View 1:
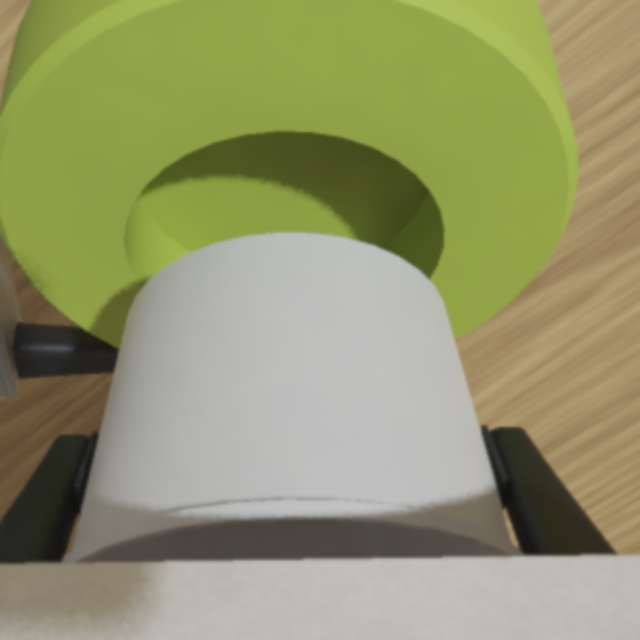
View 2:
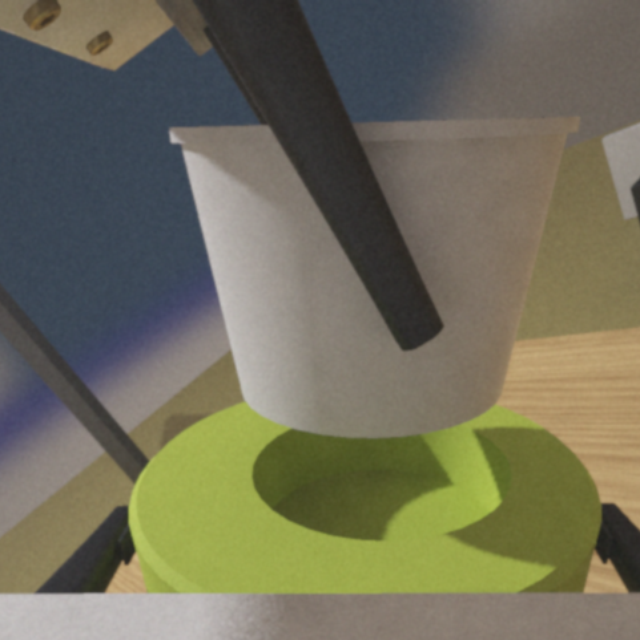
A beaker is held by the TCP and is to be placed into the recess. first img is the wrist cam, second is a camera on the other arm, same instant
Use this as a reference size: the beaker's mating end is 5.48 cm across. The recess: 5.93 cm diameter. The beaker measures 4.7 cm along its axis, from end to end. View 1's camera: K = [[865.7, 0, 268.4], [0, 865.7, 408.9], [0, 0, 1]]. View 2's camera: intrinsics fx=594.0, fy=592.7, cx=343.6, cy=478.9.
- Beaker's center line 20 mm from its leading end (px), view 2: (371, 283)
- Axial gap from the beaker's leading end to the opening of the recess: 20.8 mm
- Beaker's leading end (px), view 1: (286, 339)
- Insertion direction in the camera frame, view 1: [0.00, -0.87, 0.50]
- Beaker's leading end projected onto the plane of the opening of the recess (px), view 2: (371, 464)
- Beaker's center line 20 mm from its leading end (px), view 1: (288, 441)
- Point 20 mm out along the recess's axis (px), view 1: (285, 342)
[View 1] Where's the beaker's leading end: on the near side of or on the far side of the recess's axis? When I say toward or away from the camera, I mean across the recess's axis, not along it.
Near side
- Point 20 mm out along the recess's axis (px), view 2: (381, 383)
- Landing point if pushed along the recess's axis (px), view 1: (285, 246)
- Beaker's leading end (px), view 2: (371, 379)
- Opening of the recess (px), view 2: (380, 463)
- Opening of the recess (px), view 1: (284, 253)
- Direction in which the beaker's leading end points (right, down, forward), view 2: [0.02, 0.86, 0.52]
